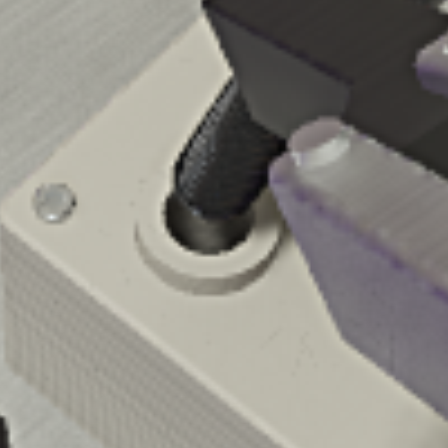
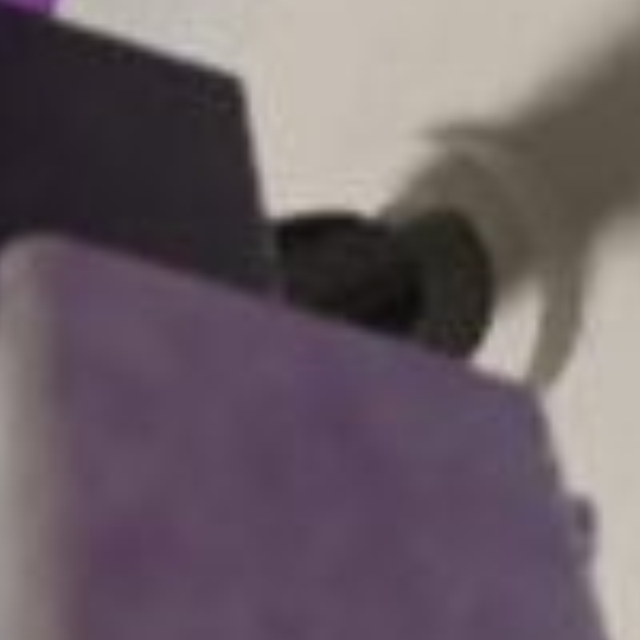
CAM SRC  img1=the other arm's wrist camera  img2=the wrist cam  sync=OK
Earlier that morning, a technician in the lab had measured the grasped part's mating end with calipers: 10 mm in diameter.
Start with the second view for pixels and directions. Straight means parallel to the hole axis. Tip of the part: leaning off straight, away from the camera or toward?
Away
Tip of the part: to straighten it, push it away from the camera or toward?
Toward
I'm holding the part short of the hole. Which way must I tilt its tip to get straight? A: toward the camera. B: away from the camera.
A
